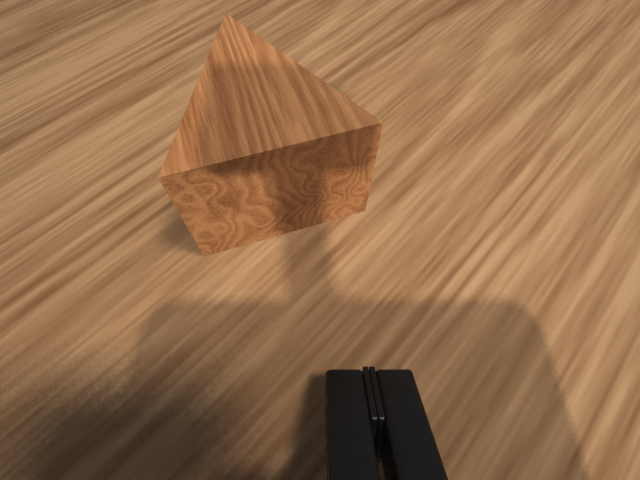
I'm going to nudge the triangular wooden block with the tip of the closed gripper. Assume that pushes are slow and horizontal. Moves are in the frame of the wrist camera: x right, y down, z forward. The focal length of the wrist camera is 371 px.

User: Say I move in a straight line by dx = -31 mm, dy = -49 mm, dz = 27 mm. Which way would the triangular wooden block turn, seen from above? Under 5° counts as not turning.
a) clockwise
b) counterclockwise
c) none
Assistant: a
